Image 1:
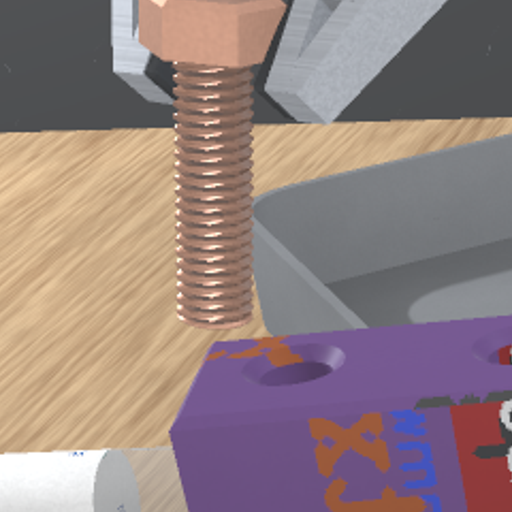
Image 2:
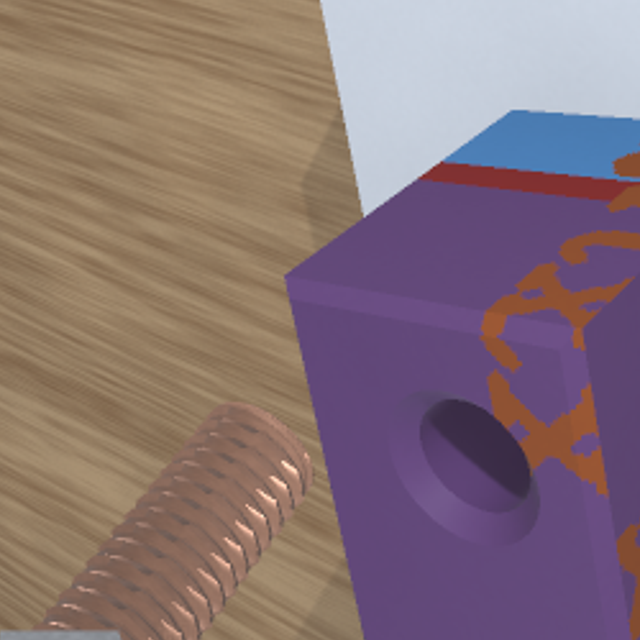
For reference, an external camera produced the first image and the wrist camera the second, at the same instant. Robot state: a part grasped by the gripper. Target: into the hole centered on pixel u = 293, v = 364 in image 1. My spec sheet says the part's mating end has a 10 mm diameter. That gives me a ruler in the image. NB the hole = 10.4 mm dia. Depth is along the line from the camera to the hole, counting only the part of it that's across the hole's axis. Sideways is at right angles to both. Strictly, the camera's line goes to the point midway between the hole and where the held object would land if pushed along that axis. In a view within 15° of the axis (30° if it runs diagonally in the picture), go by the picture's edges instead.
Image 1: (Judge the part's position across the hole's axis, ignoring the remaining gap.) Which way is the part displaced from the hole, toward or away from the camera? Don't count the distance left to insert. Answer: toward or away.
toward
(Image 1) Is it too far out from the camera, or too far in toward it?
Too far in toward the camera, 8 mm.
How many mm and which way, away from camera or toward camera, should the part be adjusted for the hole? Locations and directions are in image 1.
8 mm away from the camera.
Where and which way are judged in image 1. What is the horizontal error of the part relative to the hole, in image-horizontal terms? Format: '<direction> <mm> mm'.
left 9 mm
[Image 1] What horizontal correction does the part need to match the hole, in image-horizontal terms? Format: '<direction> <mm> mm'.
right 9 mm
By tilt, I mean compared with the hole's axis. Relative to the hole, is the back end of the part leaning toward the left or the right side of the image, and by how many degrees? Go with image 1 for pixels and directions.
Toward the right side, 11.4 degrees
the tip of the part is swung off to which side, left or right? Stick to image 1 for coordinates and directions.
left
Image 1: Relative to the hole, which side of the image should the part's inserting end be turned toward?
Right
